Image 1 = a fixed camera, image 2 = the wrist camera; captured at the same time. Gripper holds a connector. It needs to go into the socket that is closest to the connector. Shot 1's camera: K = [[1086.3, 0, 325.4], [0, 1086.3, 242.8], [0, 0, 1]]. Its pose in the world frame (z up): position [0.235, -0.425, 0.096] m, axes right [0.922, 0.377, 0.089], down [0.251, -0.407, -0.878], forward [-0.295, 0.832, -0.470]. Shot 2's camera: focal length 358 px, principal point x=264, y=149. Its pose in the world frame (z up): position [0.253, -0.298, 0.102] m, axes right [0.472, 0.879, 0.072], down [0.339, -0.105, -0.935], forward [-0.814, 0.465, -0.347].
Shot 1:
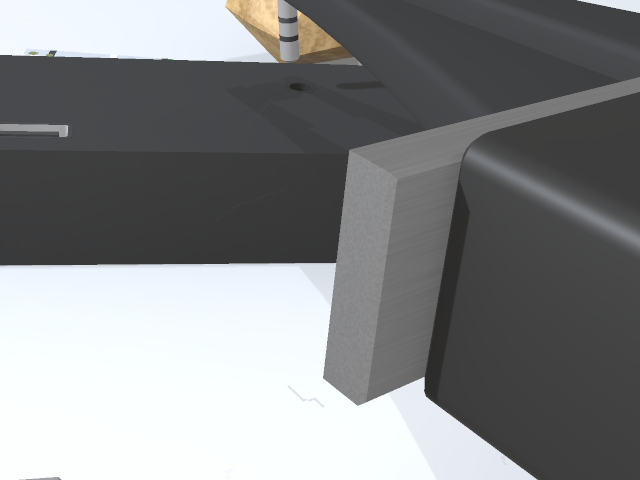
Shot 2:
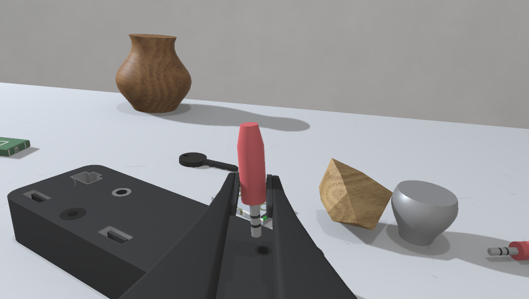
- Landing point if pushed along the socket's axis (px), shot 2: x=255, y=249
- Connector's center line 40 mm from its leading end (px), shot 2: x=249, y=124
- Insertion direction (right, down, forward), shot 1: [-0.09, 0.88, 0.47]
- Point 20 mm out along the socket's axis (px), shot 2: x=267, y=200
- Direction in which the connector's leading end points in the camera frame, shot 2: [0.05, 0.95, 0.31]
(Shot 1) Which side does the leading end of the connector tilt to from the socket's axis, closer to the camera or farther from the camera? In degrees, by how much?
Farther, 3°
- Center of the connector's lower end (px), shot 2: x=256, y=235
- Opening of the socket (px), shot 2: x=263, y=250
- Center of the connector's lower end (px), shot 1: x=290, y=60
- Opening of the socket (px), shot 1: x=300, y=87
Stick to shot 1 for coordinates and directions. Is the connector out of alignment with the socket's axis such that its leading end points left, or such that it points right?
Right
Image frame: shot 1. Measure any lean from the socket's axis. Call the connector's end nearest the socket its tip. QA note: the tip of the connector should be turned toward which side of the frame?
Left
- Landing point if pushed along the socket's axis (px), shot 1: x=287, y=89
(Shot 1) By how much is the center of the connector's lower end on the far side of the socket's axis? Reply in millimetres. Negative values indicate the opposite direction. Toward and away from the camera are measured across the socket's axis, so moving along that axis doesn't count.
-1.6
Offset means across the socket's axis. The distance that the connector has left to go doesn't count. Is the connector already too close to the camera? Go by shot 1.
Yes
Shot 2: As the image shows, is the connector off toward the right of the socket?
No
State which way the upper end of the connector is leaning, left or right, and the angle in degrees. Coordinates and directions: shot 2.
Left, 7 degrees
